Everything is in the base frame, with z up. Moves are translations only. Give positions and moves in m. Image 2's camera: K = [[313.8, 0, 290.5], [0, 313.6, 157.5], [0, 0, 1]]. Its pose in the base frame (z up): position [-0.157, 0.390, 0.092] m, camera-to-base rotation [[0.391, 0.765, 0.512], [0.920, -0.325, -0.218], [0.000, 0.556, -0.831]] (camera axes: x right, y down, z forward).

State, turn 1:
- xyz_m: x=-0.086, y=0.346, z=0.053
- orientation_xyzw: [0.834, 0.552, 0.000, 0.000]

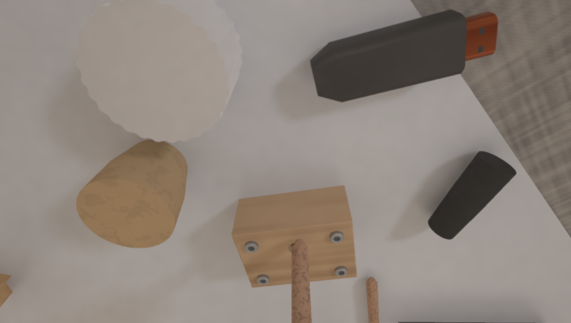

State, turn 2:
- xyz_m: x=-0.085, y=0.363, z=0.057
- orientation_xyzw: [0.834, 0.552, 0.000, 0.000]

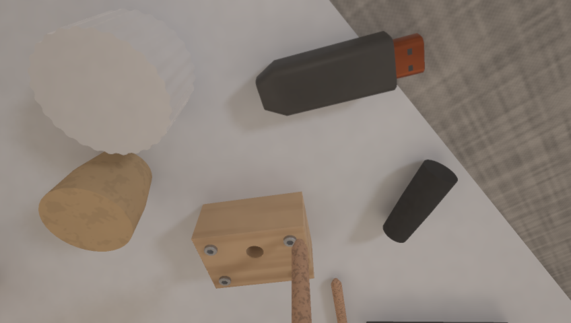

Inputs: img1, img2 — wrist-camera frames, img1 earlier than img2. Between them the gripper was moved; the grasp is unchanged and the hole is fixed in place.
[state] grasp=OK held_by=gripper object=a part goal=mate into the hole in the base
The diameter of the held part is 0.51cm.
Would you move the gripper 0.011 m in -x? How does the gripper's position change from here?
x=-0.011, y=0.000, z=0.000

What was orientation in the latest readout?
[0.834, 0.552, 0.000, 0.000]

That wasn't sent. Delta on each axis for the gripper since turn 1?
x=0.001, y=0.017, z=0.004
